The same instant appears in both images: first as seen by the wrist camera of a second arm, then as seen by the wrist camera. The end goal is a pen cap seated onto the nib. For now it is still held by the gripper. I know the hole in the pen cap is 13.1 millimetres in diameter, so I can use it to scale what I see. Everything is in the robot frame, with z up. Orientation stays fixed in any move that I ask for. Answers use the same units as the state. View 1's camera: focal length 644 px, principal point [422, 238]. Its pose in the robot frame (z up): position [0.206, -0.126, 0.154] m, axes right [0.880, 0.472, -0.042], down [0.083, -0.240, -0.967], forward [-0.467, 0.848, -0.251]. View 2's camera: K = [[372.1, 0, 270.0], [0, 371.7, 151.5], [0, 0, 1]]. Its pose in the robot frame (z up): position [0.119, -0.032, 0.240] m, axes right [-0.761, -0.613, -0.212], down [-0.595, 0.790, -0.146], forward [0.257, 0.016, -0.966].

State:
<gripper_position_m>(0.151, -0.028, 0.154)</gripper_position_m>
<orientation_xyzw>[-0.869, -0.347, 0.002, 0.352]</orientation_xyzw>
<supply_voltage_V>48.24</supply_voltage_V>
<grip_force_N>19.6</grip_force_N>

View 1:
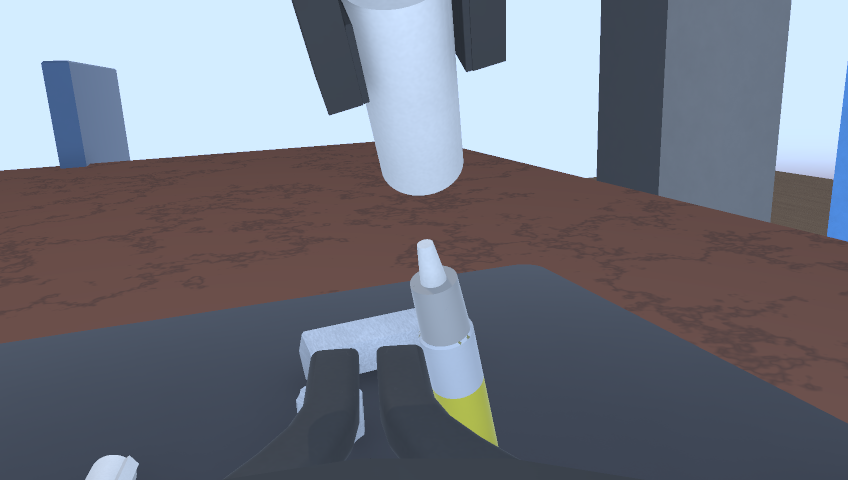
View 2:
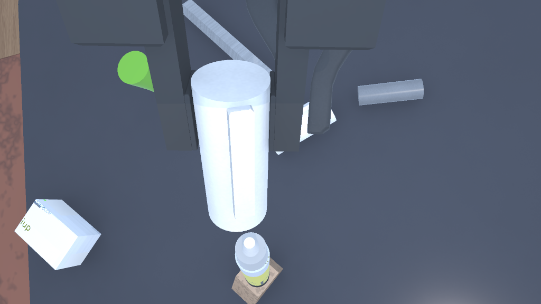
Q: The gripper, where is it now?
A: (0.151, -0.028, 0.154)
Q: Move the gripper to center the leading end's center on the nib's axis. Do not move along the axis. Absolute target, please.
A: (0.145, -0.025, 0.155)
